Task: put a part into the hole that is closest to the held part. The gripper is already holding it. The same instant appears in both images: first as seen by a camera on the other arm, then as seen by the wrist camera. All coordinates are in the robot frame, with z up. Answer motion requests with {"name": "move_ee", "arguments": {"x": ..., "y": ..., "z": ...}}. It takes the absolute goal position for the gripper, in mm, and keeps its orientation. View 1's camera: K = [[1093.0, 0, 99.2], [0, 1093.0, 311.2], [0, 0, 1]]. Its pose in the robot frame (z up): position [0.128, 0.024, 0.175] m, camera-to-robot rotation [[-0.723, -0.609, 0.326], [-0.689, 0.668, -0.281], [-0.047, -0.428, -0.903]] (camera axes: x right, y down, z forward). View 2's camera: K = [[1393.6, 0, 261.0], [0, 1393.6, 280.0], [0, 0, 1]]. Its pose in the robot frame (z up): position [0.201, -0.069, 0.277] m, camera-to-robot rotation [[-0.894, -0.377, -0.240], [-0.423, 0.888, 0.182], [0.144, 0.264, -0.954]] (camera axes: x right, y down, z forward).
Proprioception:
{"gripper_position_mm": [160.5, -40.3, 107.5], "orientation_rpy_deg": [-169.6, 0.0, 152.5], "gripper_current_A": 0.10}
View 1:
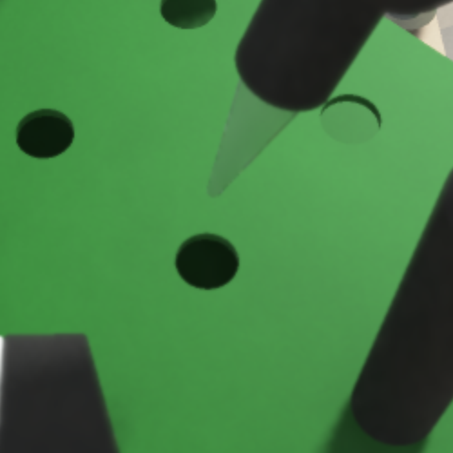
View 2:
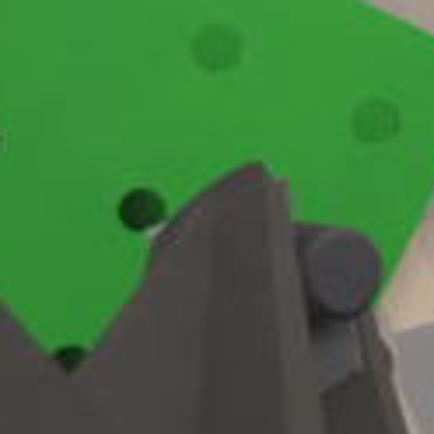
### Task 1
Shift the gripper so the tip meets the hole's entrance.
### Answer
{"name": "move_ee", "arguments": {"x": 160.4, "y": -40.3, "z": 90.8}}
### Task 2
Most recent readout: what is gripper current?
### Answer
0.10 A
